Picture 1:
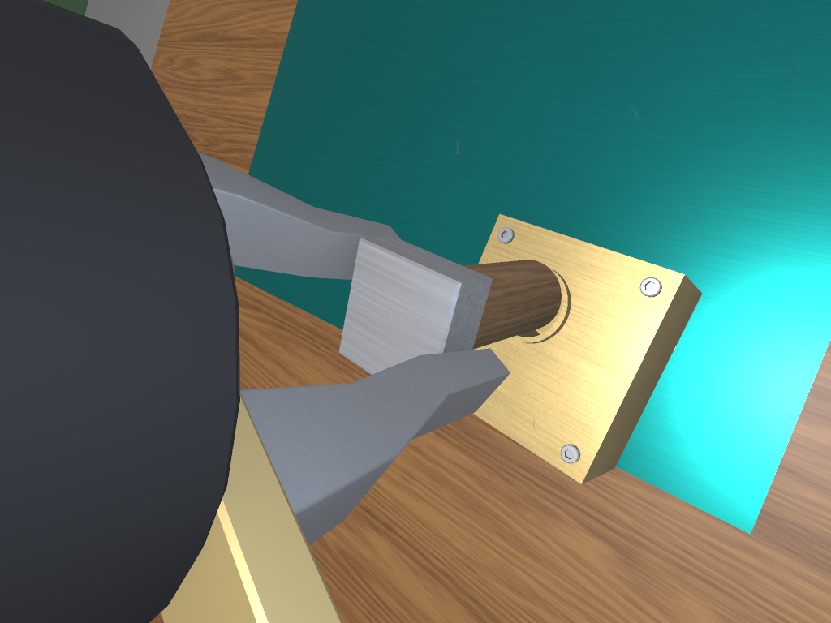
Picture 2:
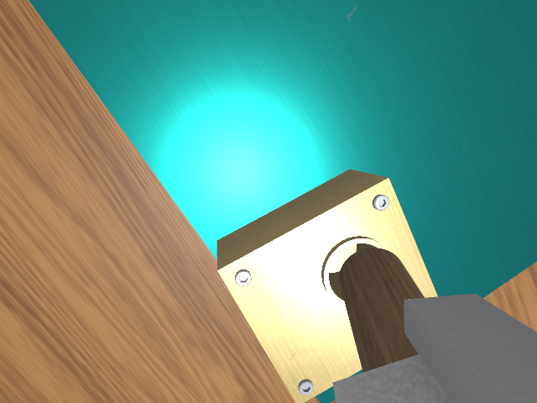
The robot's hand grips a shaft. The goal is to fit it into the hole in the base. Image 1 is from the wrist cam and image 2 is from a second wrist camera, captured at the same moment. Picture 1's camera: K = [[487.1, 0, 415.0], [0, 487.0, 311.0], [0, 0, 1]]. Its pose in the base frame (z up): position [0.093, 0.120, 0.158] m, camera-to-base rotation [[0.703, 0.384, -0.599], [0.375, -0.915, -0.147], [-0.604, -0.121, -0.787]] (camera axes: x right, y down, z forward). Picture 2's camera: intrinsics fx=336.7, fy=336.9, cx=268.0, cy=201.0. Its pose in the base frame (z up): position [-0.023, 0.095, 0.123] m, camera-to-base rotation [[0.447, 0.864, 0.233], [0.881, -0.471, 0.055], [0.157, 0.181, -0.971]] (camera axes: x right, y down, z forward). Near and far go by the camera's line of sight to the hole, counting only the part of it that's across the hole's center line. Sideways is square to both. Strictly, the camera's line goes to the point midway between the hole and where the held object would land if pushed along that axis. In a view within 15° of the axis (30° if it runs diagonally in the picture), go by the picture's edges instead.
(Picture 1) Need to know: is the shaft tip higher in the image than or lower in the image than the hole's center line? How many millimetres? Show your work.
Tip at (528, 294), hole at (528, 302)
Gap along the axis ≈ 3.6 mm
Pushed straight in, it lands at (533, 296)
Its miss has a component of 7.6 px up in the image
Scale that way ≈ 3.6 px/mm
Offset = 7.6 / 3.6 = 2.1 mm
Final answer: higher, 2.1 mm

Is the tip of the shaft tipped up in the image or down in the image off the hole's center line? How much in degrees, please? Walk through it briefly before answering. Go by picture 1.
Tip at (528, 294)
50 mm back along its center line: (405, 319)
If it were straight, that would be at (418, 256)
The difference has a component of 64.7 px down in the image
At about 5.15 px/mm, that's 64.7 / 5.15 = 12.6 mm
Its back end leans asin(12.6 / 50) = 15° that way, so its tip points up in the image
Final answer: up, 15°
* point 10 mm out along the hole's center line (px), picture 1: (512, 297)
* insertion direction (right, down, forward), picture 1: [0.60, 0.12, 0.79]
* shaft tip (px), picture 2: (371, 276)
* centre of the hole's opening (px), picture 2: (359, 273)
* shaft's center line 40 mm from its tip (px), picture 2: (423, 393)
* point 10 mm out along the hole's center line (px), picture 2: (374, 287)
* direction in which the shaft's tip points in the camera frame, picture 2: [0.05, -0.32, 0.95]
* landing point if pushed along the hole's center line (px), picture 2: (366, 272)

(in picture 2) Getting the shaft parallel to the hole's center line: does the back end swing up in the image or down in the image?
up

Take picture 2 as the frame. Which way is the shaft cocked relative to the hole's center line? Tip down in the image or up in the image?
up

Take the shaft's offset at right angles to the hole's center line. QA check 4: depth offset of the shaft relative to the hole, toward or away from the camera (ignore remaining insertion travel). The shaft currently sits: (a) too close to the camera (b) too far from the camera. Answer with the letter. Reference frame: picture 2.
b

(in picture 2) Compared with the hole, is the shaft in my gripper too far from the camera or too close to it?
It's too far from the camera.
